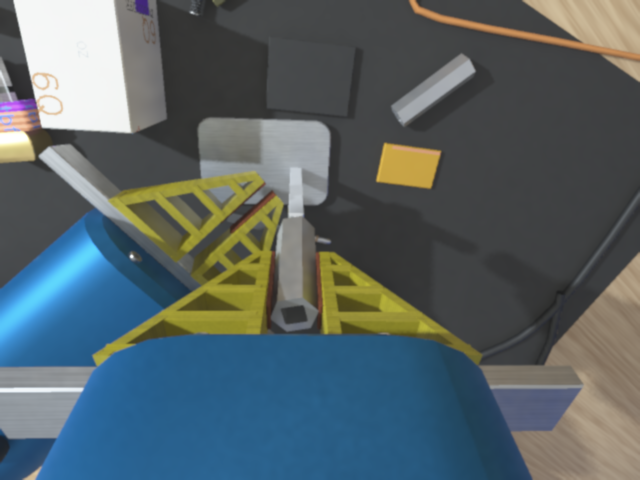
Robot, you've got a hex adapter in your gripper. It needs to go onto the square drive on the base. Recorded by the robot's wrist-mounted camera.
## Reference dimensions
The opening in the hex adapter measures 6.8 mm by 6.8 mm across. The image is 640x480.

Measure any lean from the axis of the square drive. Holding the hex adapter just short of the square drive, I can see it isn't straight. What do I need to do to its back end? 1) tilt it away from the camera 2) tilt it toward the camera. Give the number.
2
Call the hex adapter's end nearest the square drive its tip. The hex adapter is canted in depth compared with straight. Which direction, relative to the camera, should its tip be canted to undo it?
Away from the camera
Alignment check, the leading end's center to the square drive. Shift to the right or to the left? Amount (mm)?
0 mm
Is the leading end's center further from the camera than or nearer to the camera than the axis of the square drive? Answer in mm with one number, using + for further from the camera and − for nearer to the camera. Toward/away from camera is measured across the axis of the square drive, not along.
0
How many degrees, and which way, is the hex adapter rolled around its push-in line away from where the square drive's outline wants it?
12.7° counterclockwise.
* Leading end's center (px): [295, 230]
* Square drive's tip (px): [296, 221]
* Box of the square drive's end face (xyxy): [289, 215, 302, 227]
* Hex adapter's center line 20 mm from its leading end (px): [295, 262]
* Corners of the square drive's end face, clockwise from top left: [289, 215], [302, 215], [302, 227], [289, 227]
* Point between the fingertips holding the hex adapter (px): [295, 263]
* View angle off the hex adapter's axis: 32.7 degrees
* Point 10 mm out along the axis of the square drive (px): [296, 231]
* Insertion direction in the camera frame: [-0.06, -0.42, 0.91]
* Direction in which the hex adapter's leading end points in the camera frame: [-0.04, -0.56, 0.83]
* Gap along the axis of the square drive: 9 mm
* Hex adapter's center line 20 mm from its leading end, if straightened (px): [296, 254]
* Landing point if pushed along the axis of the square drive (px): [295, 221]
